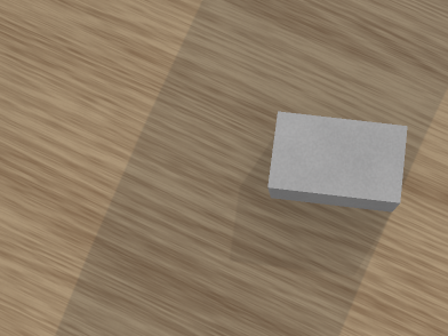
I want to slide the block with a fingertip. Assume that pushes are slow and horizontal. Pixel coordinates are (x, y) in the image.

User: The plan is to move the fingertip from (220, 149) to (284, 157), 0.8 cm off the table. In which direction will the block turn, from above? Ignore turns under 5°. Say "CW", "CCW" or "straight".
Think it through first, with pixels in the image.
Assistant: In the image, it goes mostly right.
The center of mass is at (336, 163).
The push's line passes through the center of mass.
Pushing right, through the center of mass, slides it with almost no turn.
Answer: straight
